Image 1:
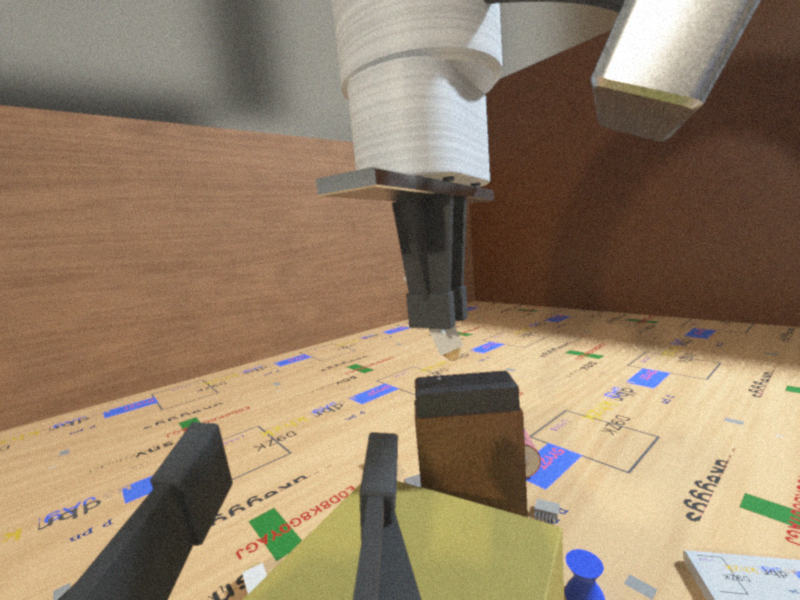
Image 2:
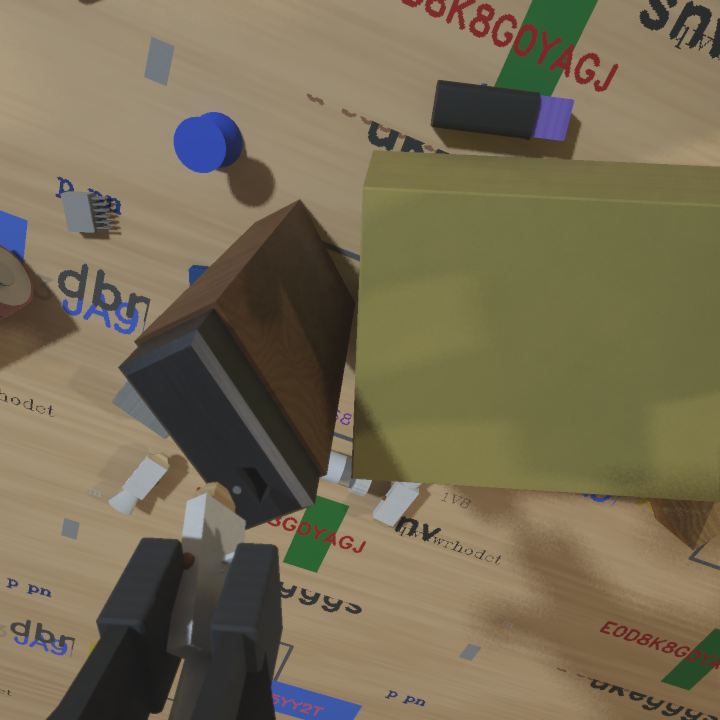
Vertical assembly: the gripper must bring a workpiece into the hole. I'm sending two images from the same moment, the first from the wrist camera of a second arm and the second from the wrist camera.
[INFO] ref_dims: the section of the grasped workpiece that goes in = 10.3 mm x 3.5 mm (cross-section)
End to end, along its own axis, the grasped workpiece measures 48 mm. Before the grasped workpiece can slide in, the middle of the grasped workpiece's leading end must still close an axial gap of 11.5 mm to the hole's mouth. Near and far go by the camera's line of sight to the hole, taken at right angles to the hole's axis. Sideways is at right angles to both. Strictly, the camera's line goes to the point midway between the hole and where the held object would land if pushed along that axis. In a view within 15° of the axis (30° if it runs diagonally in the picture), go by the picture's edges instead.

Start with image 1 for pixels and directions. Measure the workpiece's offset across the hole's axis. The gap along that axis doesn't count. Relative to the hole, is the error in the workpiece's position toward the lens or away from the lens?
Away from the lens
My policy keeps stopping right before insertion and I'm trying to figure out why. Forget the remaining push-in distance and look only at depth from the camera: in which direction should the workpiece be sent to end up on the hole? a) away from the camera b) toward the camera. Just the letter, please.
b
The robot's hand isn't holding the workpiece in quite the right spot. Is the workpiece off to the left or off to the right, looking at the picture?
It's off to the right.
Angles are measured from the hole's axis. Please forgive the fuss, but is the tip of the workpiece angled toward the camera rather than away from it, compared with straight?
No
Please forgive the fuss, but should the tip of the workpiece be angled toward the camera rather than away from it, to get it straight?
Yes
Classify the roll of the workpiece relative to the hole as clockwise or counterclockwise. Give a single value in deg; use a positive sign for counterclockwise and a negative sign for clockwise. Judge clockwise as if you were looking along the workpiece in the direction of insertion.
1
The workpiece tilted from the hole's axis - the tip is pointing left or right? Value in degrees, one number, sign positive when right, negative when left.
19
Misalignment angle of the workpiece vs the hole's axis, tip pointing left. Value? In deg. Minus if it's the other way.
-19
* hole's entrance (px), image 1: (439, 382)
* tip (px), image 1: (455, 359)
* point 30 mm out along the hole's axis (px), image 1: (435, 324)
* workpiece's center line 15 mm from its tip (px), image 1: (443, 332)
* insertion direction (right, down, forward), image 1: [0.09, 0.98, 0.16]
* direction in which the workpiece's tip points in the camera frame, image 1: [0.41, 0.90, 0.15]
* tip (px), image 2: (219, 487)
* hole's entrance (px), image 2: (255, 482)
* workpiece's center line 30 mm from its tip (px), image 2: (205, 640)
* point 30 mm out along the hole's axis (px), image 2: (218, 588)
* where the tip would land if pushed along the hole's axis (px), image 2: (233, 454)
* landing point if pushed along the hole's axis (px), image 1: (457, 380)
